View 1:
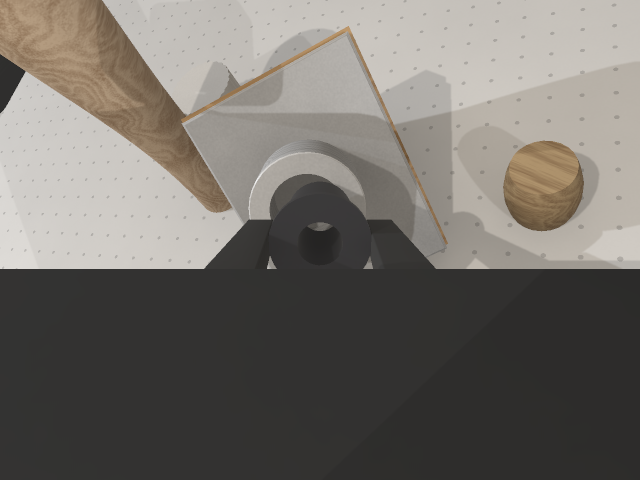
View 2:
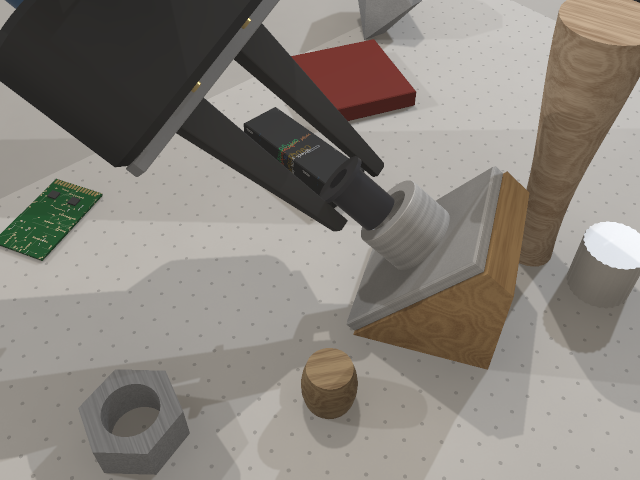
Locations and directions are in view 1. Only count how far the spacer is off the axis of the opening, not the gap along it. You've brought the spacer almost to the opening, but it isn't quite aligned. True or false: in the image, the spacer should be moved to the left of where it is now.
True

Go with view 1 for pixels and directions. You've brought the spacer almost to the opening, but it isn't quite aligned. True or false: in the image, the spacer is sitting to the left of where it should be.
False
